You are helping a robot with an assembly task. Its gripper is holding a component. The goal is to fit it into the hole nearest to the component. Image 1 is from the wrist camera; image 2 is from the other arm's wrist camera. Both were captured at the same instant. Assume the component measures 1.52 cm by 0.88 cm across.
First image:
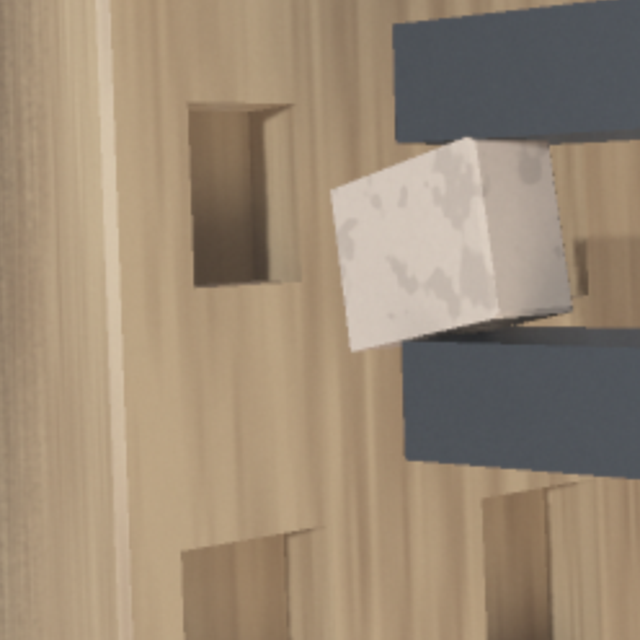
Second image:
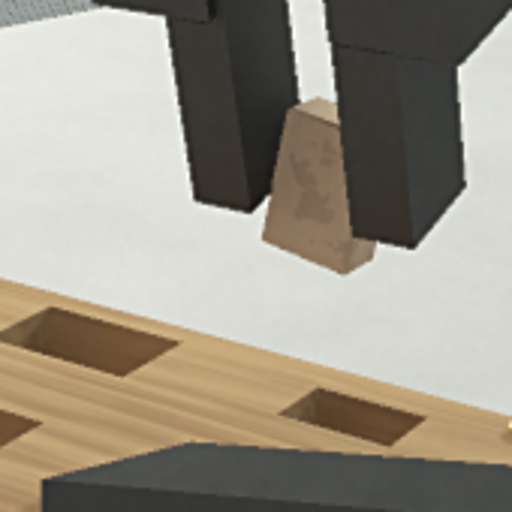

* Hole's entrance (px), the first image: (246, 193)
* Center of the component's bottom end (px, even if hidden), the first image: (377, 269)
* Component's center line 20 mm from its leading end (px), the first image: (505, 230)
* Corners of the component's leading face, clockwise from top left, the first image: (332, 196), (401, 194), (420, 340), (351, 346)
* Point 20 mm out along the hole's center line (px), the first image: (348, 185)
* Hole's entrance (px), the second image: (352, 416)
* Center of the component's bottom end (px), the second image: (316, 252)
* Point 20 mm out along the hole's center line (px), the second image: (360, 295)
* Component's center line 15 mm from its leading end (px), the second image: (335, 163)
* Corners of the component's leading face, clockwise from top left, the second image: (264, 242), (289, 229), (368, 262), (344, 276)
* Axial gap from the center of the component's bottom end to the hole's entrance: 25 mm
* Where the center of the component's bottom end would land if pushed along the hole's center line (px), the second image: (307, 402)
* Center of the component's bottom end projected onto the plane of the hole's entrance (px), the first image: (245, 269)
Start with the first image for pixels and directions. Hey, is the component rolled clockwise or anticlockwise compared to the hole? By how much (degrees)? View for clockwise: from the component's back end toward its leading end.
0°
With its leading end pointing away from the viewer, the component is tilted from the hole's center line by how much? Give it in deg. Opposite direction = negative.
0
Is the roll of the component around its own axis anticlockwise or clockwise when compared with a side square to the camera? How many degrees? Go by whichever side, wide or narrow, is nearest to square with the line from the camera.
Clockwise, 11°
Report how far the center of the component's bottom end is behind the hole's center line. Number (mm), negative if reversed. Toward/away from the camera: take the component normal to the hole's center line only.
0
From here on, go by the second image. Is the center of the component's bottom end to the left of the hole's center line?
Yes
